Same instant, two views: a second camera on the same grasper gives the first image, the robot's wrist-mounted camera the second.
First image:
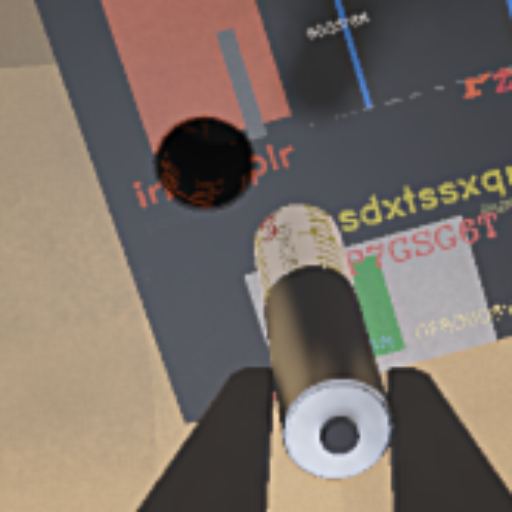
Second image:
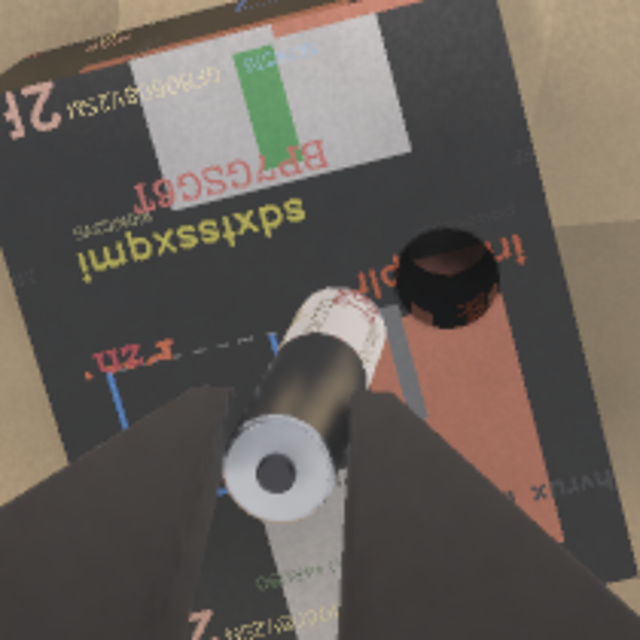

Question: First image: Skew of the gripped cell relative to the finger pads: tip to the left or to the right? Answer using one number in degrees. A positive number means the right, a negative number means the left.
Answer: -6
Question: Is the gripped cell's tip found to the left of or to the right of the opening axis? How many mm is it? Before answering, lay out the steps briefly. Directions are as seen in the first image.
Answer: Tip at (297, 243), opening at (204, 163)
Gap along the axis ≈ 25.8 mm
Pushed straight in, it lands at (296, 168)
Its miss has a component of 92.1 px to the right
Scale that way ≈ 7.29 px/mm
Offset = 92.1 / 7.29 = 12.6 mm
=> 12.6 mm right
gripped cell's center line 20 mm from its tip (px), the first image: (313, 317)
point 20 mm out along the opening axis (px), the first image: (195, 219)
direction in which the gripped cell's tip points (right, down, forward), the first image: [-0.10, -0.26, 0.96]
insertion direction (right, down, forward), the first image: [-0.02, -0.26, 0.96]
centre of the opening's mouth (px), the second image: (447, 280)
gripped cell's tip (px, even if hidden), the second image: (340, 330)
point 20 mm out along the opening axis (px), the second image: (449, 326)
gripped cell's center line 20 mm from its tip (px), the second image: (315, 386)
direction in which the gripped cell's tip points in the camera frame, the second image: [0.12, -0.21, 0.97]
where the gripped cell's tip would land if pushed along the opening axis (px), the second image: (349, 270)
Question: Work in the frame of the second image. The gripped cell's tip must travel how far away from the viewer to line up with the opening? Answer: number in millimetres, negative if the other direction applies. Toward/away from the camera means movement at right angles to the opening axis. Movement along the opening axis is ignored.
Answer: 0.5
